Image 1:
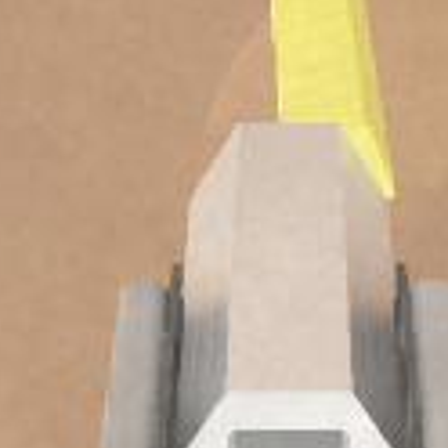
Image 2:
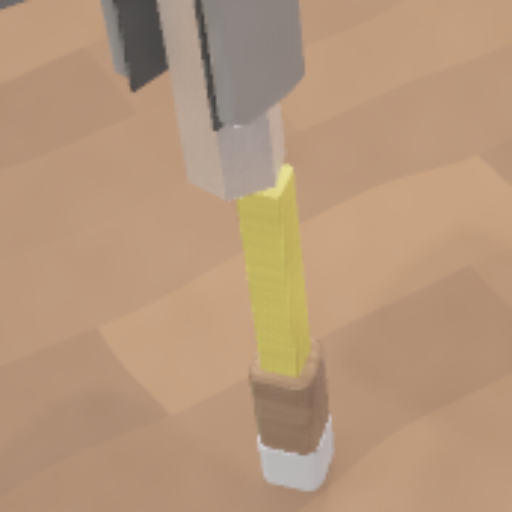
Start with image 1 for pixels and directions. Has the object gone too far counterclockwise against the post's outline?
No
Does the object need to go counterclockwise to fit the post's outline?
Yes
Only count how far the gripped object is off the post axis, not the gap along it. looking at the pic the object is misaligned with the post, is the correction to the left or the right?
to the right
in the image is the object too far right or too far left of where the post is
too far left
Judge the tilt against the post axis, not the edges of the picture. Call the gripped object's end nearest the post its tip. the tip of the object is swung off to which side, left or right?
right
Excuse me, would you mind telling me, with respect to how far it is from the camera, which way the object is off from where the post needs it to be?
Too far from the camera
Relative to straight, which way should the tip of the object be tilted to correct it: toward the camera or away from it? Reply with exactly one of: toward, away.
toward
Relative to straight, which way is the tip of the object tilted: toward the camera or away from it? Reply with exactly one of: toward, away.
away
